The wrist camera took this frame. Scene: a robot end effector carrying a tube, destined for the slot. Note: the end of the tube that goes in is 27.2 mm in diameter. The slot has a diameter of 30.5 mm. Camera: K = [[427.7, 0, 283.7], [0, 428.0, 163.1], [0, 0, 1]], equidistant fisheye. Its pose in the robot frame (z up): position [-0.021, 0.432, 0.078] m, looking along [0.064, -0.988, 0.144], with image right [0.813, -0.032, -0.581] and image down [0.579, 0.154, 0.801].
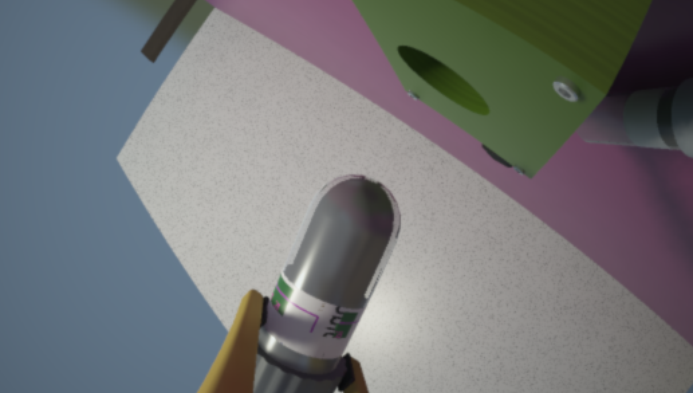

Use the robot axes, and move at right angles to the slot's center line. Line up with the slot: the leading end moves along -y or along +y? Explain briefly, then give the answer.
Move right ≈ 0.2 mm, along [0.97, 0.25, 0.00]
Move farther from the camera ≈ -6.5 mm, along [0.25, -0.97, 0.00]
y: 0.2 × 0.25 + -6.5 × -0.97 = 6.4 mm
So: +y
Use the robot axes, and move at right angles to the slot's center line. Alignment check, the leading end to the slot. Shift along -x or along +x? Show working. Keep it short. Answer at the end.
Move right ≈ 0.2 mm, along [0.97, 0.25, 0.00]
Move farther from the camera ≈ -6.5 mm, along [0.25, -0.97, 0.00]
x: 0.2 × 0.97 + -6.5 × 0.25 = -1.4 mm
So: -x
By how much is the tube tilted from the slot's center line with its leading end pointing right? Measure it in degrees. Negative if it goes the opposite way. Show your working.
Leading end at (371, 178)
50 mm back along its center line: (305, 330)
If it were straight, that would be at (270, 308)
The difference has a component of 41.1 px right
At about 3.24 px/mm, that's 41.1 / 3.24 = 12.7 mm
Its tail end leans asin(12.7 / 50) = 15° that way, so its leading end points left
So: -15
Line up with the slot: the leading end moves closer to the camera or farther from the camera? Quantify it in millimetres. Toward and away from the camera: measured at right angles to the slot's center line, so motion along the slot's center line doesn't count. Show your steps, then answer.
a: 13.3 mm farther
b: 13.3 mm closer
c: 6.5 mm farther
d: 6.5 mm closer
Leading end at (371, 178), slot at (443, 81)
Gap along the axis ≈ 33.1 mm
Pushed straight in, it lands at (439, 84)
Its miss has a component of 5.1 px farther from the camera
Scale that way ≈ 0.79 px/mm
Offset = 5.1 / 0.79 = 6.5 mm
So: d
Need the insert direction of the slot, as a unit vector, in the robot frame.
[0.00, 0.00, -1.00]
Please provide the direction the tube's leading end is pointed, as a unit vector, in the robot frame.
[-0.24, -0.07, -0.97]
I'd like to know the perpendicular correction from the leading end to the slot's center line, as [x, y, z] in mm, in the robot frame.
[-1.4, 6.3, 0.0]
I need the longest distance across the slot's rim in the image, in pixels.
113 px
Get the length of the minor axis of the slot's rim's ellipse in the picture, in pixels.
26 px
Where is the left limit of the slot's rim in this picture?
(397, 48)
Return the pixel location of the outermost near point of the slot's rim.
(451, 69)
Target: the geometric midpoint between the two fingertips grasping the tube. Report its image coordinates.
(303, 332)
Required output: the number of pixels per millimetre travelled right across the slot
3.7
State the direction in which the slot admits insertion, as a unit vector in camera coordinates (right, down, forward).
[0.58, -0.80, -0.14]
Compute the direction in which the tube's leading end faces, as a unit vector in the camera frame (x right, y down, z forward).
[0.37, -0.93, -0.09]
